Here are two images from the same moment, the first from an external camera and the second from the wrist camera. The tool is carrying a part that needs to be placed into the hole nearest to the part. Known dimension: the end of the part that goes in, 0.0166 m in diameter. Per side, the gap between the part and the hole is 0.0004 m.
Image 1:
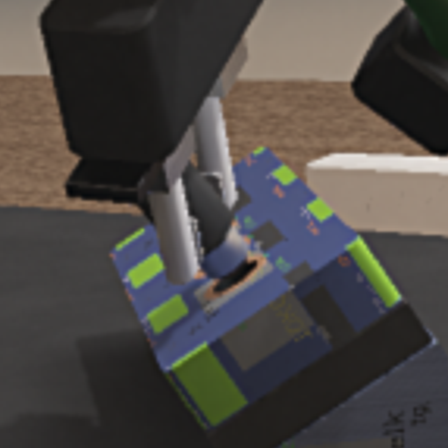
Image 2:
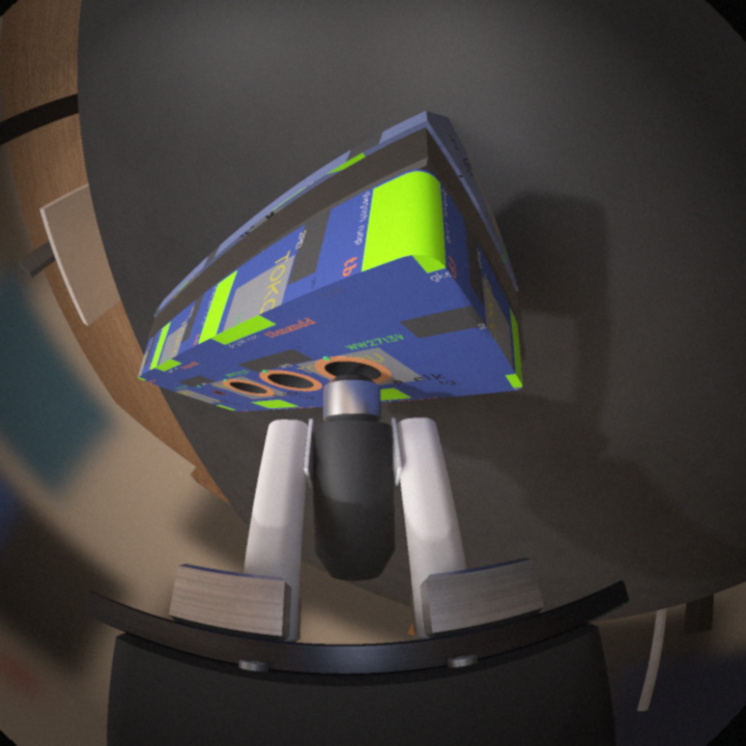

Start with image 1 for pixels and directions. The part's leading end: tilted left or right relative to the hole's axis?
right

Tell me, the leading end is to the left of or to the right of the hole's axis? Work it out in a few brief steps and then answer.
Leading end at [232, 267], hole at [235, 277]
Gap along the axis ≈ 3.5 mm
Pushed straight in, it lands at [238, 275]
Its miss has a component of 3.9 px right
Scale that way ≈ 3.15 px/mm
Offset = 3.9 / 3.15 = 1.2 mm
=> right

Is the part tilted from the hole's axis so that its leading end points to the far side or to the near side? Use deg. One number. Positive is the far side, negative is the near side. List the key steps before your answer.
If it were straight, the part would be seen about 75° from end-on
It's seen about 68° from end-on
Its tail end leans 75 - 68 = 7° to the near side, so its leading end points to the far side
=> 7
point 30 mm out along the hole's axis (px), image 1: [182, 202]
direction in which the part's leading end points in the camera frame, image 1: [0.63, 0.73, 0.25]
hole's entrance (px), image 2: [352, 371]
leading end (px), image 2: [351, 380]
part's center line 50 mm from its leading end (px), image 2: [354, 555]
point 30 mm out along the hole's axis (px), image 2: [340, 471]
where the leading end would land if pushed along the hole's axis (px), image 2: [353, 369]
